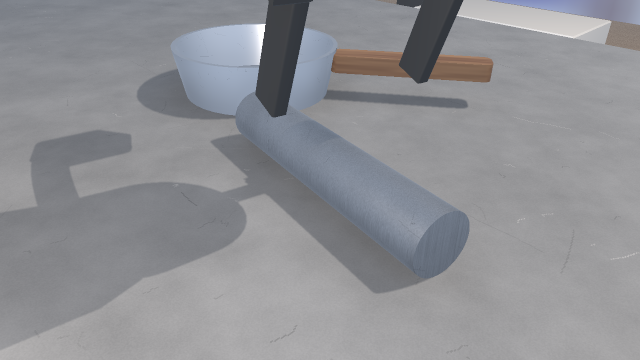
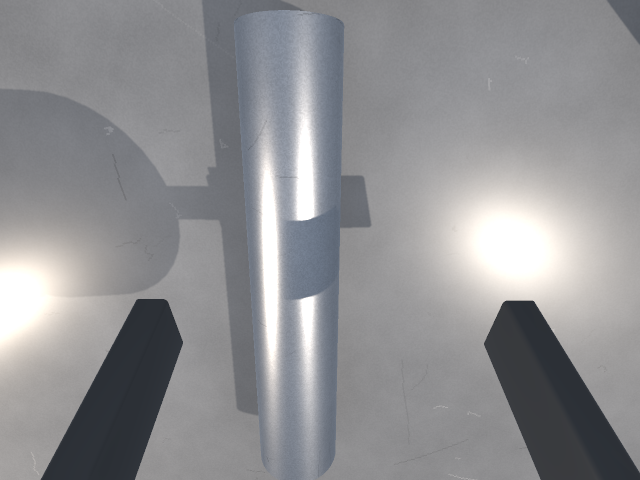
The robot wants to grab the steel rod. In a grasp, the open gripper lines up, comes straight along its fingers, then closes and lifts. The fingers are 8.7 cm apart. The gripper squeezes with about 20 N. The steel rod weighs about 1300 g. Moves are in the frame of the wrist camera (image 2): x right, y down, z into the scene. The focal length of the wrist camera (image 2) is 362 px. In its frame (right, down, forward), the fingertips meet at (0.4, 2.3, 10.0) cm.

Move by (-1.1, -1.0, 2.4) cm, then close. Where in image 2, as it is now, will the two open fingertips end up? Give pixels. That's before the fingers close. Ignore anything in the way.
(171, 277) and (427, 278)

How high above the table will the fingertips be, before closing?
3.4 cm

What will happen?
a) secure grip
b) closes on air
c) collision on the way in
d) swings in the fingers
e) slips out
e

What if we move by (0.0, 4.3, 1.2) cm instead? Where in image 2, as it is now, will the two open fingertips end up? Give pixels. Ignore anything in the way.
(191, 452) and (474, 453)

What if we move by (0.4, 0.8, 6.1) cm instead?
(240, 309) and (436, 310)
